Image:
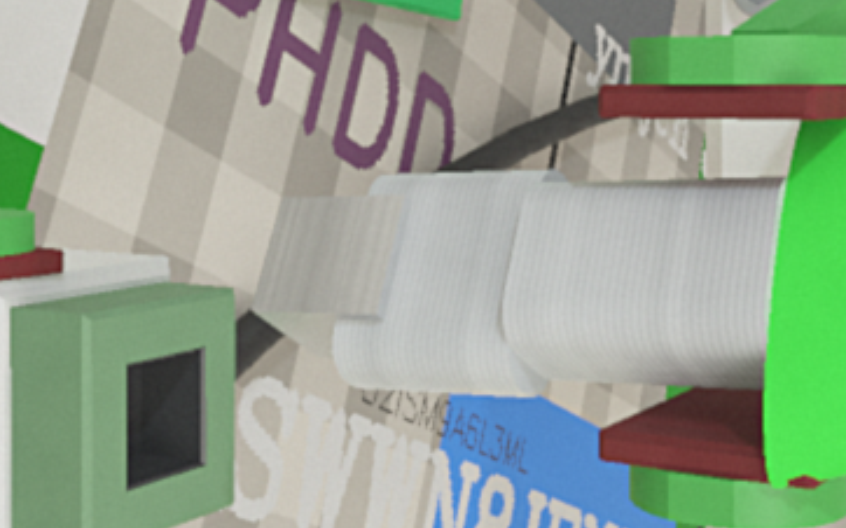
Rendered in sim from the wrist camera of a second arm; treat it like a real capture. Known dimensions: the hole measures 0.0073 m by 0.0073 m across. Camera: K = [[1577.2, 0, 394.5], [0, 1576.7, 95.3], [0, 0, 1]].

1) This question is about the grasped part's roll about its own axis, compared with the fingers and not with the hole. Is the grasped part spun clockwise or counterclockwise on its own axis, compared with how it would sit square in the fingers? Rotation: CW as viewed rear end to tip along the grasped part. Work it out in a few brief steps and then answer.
Across its tip, its midline runs from (281, 334) to (311, 223)
Square in the fingers, that would run from (299, 338) to (293, 218)
So it's rolled about 30° clockwise
Answer: clockwise

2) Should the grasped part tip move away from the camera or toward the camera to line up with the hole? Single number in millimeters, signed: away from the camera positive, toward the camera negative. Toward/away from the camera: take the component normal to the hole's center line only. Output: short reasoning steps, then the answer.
Tip at (296, 278), hole at (167, 416)
Gap along the axis ≈ 11.9 mm
Pushed straight in, it lands at (135, 265)
Its miss has a component of 51.6 px toward the camera
Scale that way ≈ 10.52 px/mm
Offset = 51.6 / 10.52 = 4.9 mm
Answer: 4.9

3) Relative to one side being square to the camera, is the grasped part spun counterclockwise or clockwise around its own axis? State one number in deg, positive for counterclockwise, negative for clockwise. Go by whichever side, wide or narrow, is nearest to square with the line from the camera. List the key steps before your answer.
Across its tip, its midline runs from (281, 334) to (311, 223)
Square to the camera, that would run from (295, 339) to (297, 218)
So it's rolled about 23° clockwise
Answer: -23

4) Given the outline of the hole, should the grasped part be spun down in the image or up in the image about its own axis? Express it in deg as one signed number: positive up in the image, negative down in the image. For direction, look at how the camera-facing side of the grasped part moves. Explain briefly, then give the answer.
Across its tip, its midline runs from (281, 334) to (311, 223)
Matched to the hole, that would run from (299, 338) to (293, 218)
So it's rolled about 30° up in the image
Answer: -30

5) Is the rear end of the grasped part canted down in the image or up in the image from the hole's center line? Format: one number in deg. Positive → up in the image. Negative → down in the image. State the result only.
3

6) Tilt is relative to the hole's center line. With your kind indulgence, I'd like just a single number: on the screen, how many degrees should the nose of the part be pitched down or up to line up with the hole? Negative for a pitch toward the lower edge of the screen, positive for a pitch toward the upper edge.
+3°

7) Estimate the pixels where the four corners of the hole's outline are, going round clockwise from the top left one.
(128, 367), (204, 350), (204, 462), (128, 487)

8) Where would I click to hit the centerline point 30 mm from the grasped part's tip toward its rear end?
(822, 283)

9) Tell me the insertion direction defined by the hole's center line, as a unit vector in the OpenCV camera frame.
[-0.85, 0.00, 0.52]
